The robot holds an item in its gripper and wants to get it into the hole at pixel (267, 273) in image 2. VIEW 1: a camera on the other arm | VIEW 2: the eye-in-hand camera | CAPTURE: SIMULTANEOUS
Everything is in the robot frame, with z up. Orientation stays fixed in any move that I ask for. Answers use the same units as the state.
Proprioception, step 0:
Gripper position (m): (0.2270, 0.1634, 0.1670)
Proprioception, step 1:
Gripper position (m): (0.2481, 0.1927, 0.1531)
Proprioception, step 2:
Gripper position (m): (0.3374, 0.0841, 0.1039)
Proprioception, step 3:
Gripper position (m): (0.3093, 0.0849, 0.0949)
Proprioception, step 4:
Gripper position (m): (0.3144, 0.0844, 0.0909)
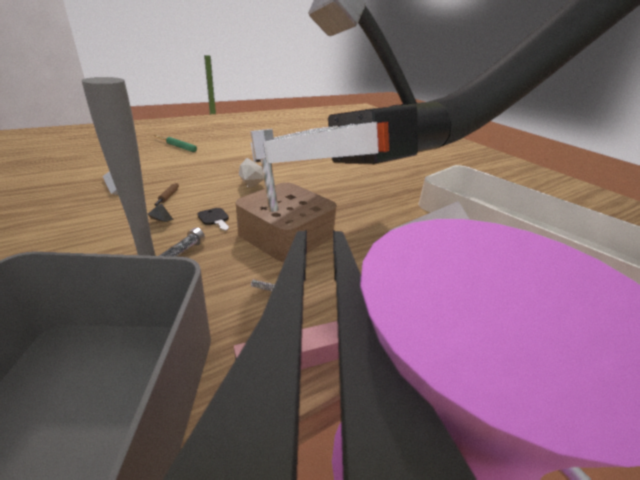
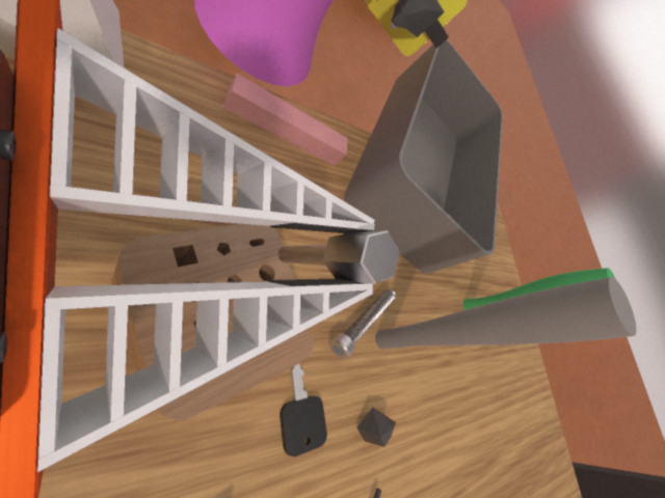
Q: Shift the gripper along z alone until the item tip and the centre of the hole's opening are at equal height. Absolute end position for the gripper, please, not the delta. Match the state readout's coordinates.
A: (0.3144, 0.0844, 0.0814)
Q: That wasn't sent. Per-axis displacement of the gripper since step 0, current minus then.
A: (0.0874, -0.0790, -0.0761)
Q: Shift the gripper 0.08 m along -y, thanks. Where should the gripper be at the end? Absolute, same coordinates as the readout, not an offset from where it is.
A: (0.3144, 0.0044, 0.0909)
